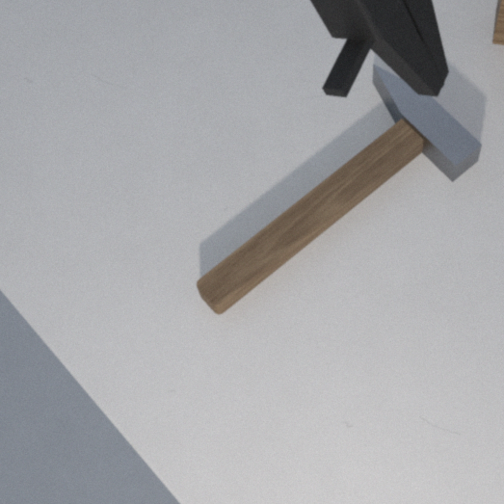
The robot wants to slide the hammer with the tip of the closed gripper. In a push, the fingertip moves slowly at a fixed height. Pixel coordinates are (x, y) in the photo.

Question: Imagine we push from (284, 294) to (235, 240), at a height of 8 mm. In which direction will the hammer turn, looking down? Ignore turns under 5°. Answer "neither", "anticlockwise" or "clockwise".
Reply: clockwise
